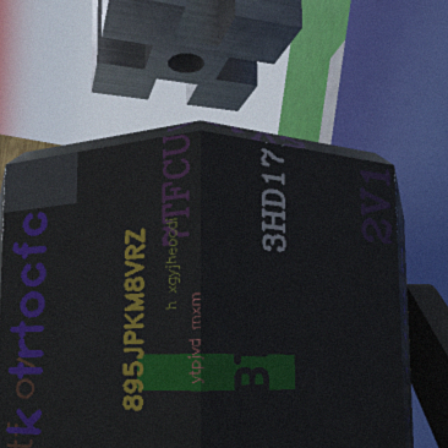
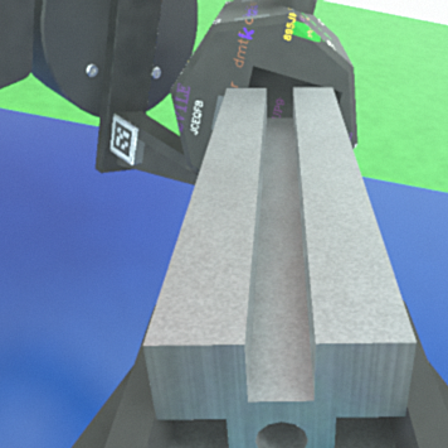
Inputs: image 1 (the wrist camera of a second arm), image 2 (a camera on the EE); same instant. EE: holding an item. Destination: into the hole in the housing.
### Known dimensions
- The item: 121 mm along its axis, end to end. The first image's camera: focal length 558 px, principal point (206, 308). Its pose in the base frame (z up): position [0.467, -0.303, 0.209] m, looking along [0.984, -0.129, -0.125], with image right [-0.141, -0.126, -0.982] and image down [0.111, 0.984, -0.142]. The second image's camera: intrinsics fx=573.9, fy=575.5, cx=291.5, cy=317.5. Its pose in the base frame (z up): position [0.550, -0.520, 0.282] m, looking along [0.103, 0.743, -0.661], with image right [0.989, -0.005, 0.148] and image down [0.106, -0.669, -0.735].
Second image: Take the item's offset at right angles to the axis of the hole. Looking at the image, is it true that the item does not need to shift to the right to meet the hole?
No
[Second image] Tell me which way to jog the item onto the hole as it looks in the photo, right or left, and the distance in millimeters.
Right, 2.0 millimeters
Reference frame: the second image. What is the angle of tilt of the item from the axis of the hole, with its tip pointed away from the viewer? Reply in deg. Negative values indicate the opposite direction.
0
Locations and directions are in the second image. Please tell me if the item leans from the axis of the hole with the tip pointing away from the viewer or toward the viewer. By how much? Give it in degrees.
0°
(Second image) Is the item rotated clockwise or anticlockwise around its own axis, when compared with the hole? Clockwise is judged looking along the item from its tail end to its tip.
anticlockwise
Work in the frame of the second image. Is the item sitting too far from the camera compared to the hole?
No
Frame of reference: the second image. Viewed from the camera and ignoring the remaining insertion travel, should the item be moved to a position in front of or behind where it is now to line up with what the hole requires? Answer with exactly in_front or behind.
behind
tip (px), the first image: (186, 63)
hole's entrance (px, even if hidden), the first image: (199, 216)
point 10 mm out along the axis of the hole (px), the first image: (199, 160)
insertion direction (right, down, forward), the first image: [0.00, 0.99, -0.11]
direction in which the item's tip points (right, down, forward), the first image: [0.01, 0.99, -0.10]
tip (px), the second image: (280, 140)
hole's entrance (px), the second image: (285, 125)
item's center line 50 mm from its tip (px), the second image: (280, 208)
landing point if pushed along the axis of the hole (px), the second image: (279, 115)
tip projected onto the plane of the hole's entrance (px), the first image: (185, 211)
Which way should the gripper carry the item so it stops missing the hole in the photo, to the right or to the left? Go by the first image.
It should carry it to the right.
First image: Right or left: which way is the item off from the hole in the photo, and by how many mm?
Left, 2.4 mm
